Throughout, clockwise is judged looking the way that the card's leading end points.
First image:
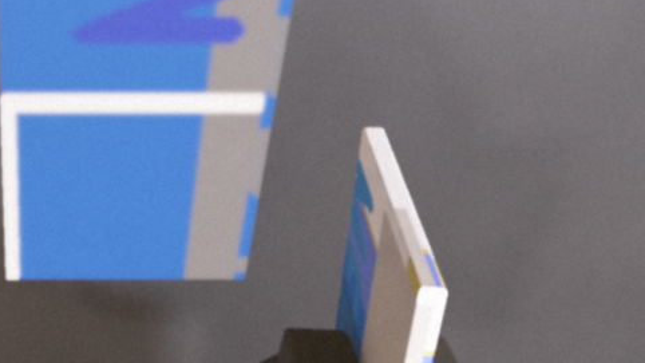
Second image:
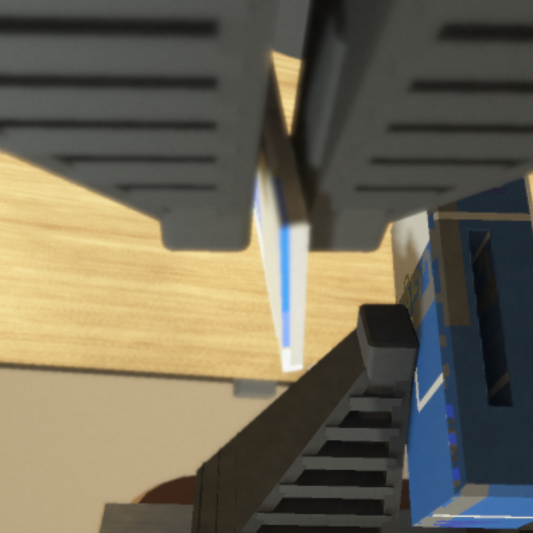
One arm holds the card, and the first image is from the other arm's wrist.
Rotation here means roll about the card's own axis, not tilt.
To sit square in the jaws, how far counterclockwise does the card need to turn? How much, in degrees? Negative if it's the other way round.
-7.8
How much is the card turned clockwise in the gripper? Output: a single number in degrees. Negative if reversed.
-7.8
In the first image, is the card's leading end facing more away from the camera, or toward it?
toward
